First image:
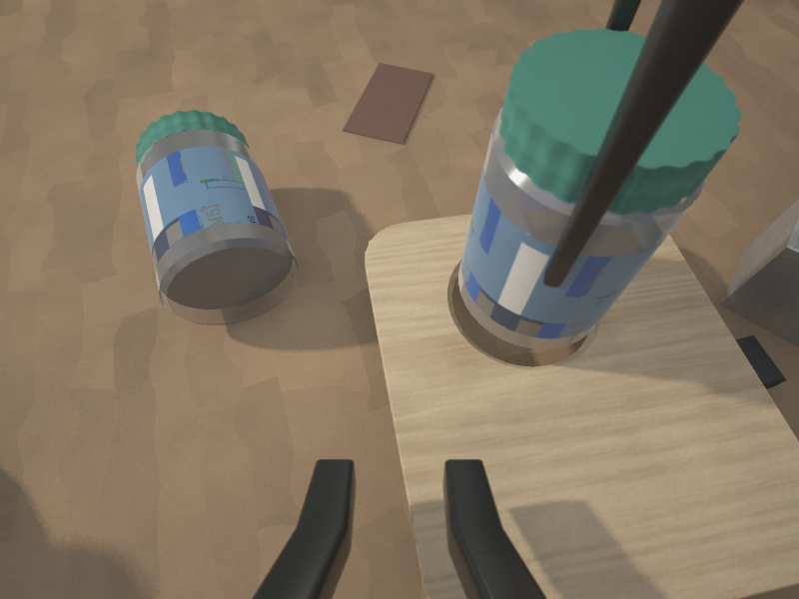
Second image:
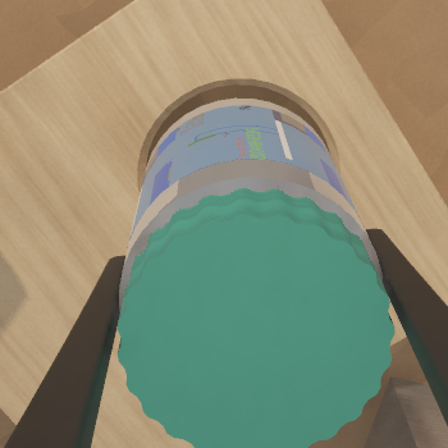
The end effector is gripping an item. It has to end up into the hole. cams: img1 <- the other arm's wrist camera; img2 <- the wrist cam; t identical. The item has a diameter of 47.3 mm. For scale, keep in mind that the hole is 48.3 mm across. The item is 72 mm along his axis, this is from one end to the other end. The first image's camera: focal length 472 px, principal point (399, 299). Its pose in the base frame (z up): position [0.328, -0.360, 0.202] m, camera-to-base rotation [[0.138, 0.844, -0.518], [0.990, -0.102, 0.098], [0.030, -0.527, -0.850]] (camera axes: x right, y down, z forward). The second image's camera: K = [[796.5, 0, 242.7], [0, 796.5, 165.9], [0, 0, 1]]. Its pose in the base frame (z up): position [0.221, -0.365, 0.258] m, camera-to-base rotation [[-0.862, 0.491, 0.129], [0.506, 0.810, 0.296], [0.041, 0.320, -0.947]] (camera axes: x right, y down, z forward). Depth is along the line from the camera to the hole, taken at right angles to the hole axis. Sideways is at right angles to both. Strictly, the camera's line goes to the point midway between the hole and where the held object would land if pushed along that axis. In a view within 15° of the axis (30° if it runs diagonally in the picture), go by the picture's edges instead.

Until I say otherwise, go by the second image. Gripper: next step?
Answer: It's lined up and straight, so slide it straight in.
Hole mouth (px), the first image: (523, 299)
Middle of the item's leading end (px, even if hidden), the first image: (529, 287)
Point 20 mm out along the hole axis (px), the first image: (539, 265)
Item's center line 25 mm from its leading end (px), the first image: (552, 239)
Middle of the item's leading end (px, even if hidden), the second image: (240, 189)
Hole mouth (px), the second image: (239, 178)
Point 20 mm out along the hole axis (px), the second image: (242, 207)
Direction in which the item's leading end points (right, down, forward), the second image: [-0.04, -0.32, 0.95]
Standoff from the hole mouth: 7.9 mm
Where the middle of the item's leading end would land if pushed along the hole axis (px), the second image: (238, 178)
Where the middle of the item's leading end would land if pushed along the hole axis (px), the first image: (523, 299)
